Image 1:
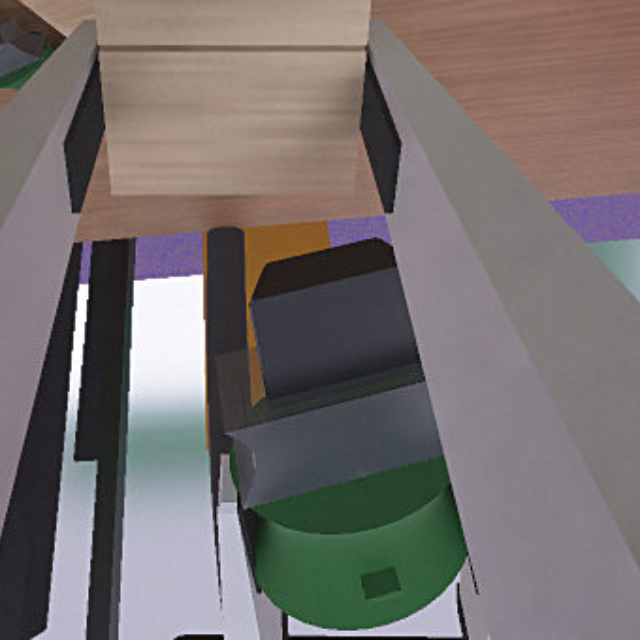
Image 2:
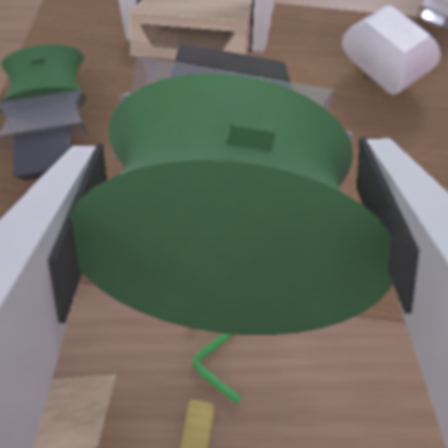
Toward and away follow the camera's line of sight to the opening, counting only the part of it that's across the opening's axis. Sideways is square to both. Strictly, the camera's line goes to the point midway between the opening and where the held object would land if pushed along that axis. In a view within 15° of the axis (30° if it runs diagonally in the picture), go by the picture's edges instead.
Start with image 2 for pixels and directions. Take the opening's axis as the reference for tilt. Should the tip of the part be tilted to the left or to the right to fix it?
The tip should be tilted to the right.
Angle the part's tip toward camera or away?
toward
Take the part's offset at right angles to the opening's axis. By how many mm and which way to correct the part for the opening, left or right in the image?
17.2 mm left
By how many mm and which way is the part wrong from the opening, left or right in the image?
17.2 mm right
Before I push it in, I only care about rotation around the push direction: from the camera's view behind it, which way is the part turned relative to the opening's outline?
Clockwise
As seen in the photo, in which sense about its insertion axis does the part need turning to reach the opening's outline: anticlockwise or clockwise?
anticlockwise
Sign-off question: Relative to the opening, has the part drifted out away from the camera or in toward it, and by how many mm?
In toward the camera, 9.5 mm
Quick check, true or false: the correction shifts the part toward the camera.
False
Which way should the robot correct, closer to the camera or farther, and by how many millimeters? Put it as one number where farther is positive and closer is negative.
+9.5 mm
